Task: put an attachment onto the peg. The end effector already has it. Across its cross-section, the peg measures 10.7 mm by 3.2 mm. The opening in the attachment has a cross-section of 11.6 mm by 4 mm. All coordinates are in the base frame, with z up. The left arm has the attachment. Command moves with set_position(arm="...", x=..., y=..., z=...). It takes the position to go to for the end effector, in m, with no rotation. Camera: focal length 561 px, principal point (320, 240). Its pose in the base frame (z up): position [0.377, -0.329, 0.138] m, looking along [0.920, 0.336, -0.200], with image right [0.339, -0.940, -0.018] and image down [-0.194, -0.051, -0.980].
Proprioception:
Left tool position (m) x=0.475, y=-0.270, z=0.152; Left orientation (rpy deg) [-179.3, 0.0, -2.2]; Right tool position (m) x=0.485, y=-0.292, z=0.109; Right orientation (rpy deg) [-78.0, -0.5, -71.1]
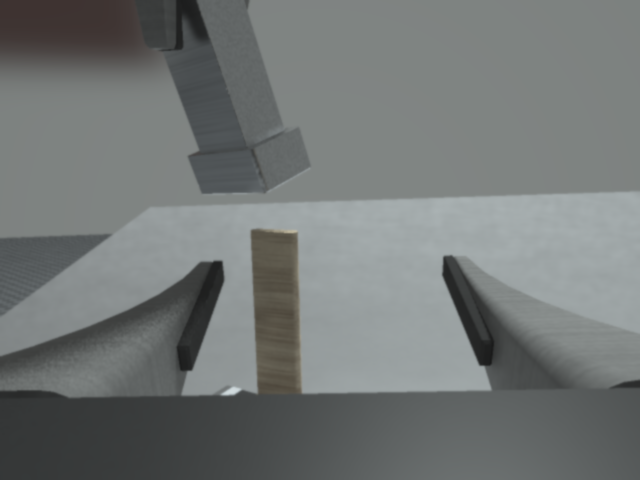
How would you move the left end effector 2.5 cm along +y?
set_position(arm="left", x=0.475, y=-0.245, z=0.152)
